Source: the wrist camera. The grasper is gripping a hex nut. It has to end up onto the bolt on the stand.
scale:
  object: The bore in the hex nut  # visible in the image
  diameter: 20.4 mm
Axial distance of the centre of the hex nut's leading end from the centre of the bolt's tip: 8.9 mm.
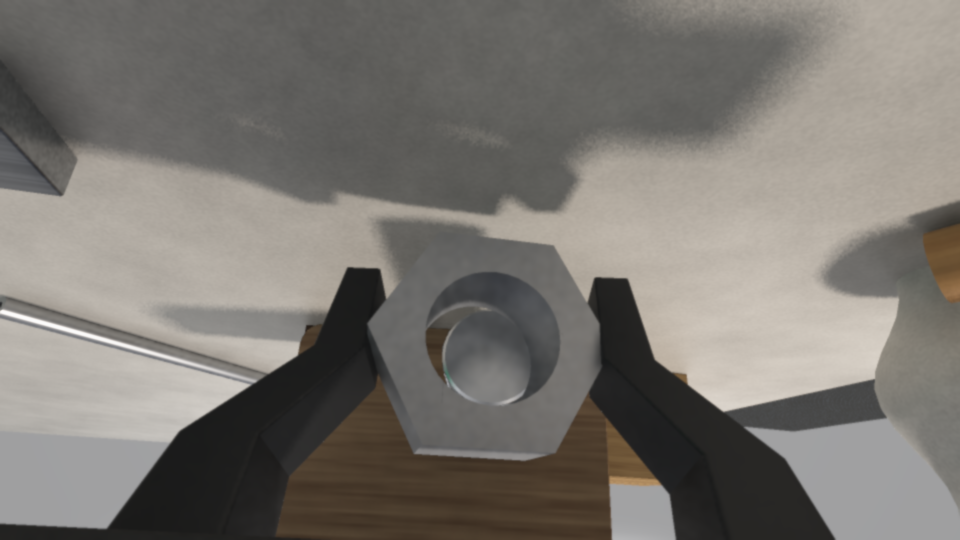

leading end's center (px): (474, 361)
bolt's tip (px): (491, 354)
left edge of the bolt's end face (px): (445, 354)
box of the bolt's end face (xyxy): [445, 310, 538, 402]
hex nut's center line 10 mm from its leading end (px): (485, 347)
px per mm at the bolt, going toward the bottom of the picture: 5.1
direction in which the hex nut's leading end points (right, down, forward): [-0.18, 0.38, 0.91]
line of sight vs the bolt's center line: 15°
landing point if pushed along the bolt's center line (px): (475, 372)
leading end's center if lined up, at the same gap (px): (492, 342)
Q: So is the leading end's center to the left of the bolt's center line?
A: yes
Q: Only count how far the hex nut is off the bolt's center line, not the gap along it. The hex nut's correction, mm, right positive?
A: 3.2 mm
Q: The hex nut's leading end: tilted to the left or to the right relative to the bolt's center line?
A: left
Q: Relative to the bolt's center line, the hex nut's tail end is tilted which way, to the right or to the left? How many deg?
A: 10° right
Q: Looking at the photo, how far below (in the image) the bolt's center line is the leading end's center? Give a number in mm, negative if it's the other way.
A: 3.5
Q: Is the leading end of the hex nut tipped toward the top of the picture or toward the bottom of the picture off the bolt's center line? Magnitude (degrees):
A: 1° up
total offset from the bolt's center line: 4.8 mm
